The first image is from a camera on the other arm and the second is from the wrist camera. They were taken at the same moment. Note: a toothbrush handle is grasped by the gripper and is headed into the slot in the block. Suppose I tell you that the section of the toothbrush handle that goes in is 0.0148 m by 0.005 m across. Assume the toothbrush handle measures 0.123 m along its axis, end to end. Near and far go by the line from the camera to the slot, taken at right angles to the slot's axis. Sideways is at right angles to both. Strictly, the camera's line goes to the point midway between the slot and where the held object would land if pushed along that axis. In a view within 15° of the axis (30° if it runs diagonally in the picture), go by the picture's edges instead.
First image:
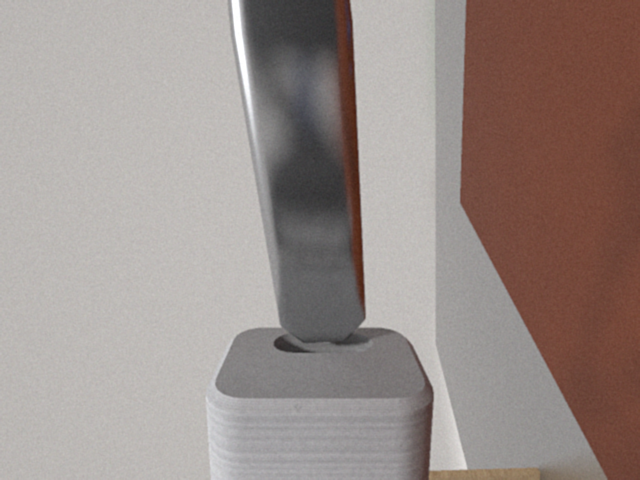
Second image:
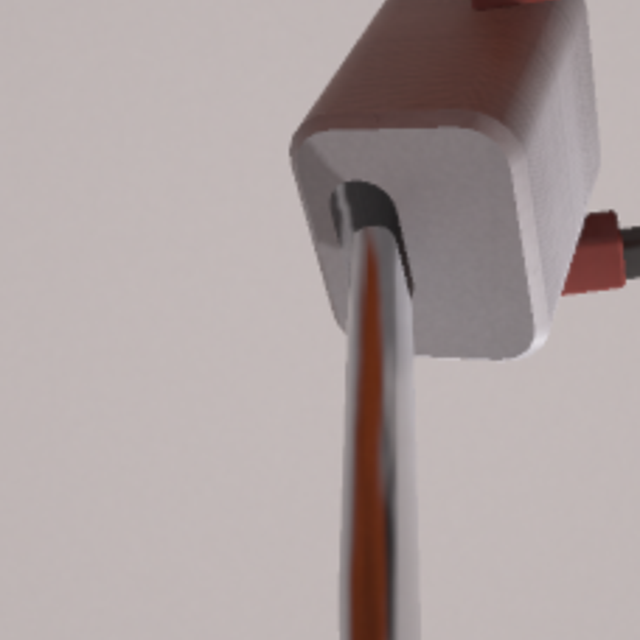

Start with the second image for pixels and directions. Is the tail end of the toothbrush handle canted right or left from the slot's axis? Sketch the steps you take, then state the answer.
Leading end at [382, 256]
30 mm back along its center line: [381, 458]
If it were straight, that would be at [287, 442]
The difference has a component of 90.7 px right
At about 10.64 px/mm, that's 90.7 / 10.64 = 8.5 mm
Its tail end leans asin(8.5 / 30) = 16° that way, so its leading end points left
Answer: right

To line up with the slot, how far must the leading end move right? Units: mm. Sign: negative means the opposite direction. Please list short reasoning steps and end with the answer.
Leading end at [382, 256], slot at [372, 246]
Gap along the axis ≈ 2.1 mm
Pushed straight in, it lands at [387, 245]
Its miss has a component of 13.0 px right
Scale that way ≈ 8.8 px/mm
Offset = 13.0 / 8.8 = 1.5 mm
Answer: -1.5

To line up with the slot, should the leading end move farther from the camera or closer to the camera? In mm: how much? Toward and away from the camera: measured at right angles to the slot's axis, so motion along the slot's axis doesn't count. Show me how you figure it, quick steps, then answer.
The second image: leading end at [382, 256], slot at [372, 246]
The first image: leading end at [324, 336], slot at [323, 342]
Let g be the gap along the axis, d the offset away from the second image's camera, and s the offset to the right in the second image
s ≈ 1.5 mm
In the second image it looks 0.4 mm out along the axis: 0.65 g + 0.76 d - 0.01 s = 0.4
In the first image it looks 0.2 mm across the axis (right is positive): -0.84 d - 0.54 s = 0.2
Solving: g = 2.0 mm, d = -1.2 mm
Answer: 1.2 mm farther

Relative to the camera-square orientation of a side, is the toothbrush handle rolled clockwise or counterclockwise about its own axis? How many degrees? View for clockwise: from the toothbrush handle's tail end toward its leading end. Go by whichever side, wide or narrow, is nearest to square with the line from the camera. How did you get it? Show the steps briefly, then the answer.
Across its leading end, its midline runs from [369, 258] to [395, 254]
Square to the camera, that would run from [368, 256] to [395, 256]
So it's rolled about 11° counterclockwise
Answer: 11° counterclockwise
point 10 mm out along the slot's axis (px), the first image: [323, 289]
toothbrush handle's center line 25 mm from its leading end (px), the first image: [310, 205]
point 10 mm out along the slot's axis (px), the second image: [344, 300]
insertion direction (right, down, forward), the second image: [0.29, -0.64, 0.71]
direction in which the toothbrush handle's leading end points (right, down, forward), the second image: [0.00, -0.69, 0.73]
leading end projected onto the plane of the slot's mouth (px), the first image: [324, 347]

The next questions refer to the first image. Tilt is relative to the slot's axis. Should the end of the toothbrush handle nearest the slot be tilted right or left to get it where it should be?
left
